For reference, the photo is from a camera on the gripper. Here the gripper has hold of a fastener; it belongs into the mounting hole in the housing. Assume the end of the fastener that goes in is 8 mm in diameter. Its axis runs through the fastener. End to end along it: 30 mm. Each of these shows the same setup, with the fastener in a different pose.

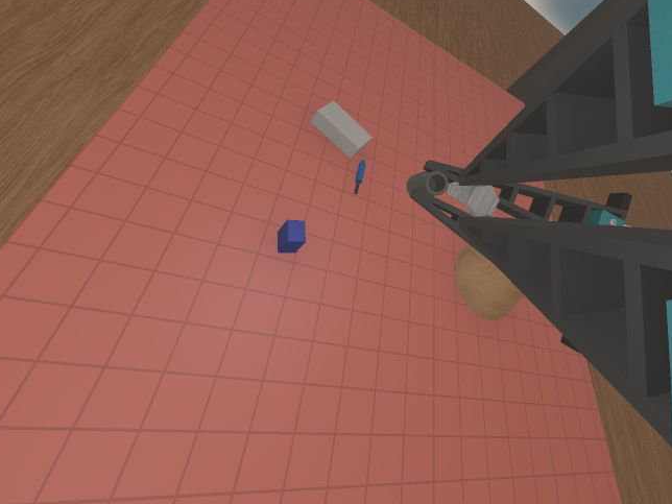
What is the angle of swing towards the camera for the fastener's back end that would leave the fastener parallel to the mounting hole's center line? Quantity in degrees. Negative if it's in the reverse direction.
+2
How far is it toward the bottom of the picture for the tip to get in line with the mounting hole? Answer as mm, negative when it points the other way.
-4.4

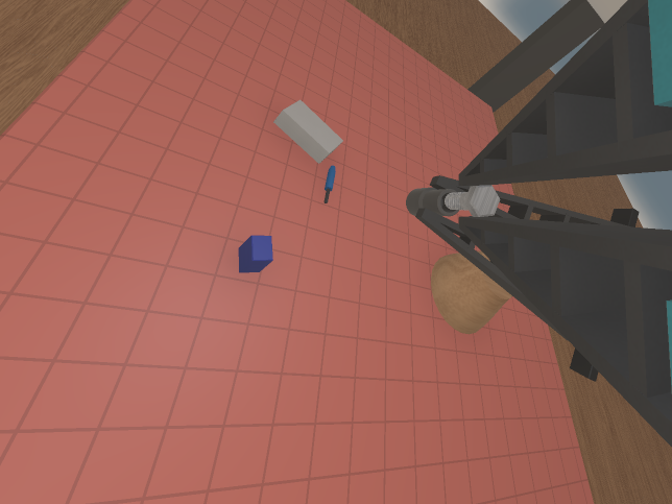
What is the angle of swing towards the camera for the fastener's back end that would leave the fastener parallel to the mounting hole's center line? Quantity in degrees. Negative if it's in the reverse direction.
0
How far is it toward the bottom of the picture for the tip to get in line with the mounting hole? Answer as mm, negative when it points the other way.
+0.7

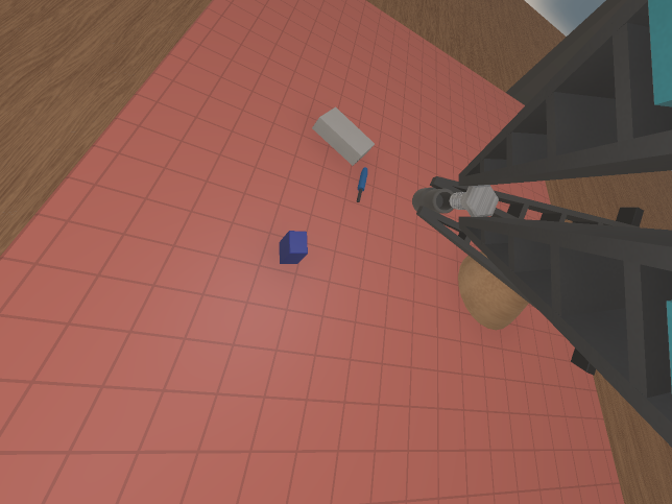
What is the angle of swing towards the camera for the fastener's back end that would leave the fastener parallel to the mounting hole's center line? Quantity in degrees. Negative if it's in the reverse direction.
0
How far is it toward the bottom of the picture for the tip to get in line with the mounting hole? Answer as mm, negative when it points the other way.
0.0
